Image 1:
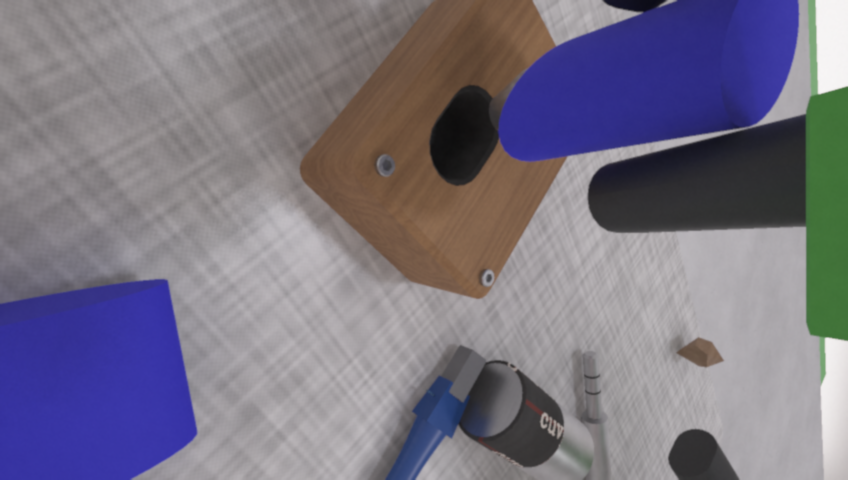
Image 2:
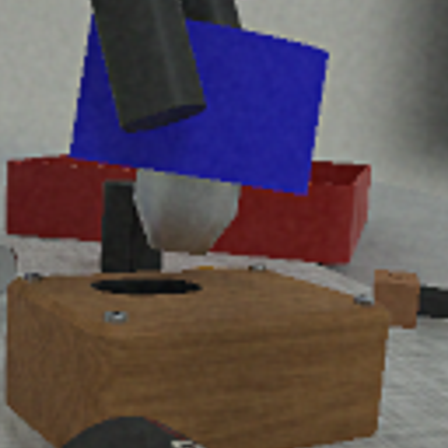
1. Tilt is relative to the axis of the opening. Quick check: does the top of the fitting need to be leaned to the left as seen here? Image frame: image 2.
Yes.

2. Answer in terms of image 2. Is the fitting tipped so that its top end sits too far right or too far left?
right

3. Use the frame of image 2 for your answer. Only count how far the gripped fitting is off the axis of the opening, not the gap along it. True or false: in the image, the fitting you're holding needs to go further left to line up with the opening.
True

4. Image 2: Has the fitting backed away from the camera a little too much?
Yes

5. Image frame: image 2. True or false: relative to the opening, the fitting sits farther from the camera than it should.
True

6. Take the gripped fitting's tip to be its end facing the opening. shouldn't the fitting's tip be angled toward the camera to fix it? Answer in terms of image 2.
no

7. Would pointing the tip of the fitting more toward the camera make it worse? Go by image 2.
Yes

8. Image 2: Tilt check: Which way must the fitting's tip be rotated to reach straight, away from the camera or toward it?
The tip must be rotated 4° away from the camera.
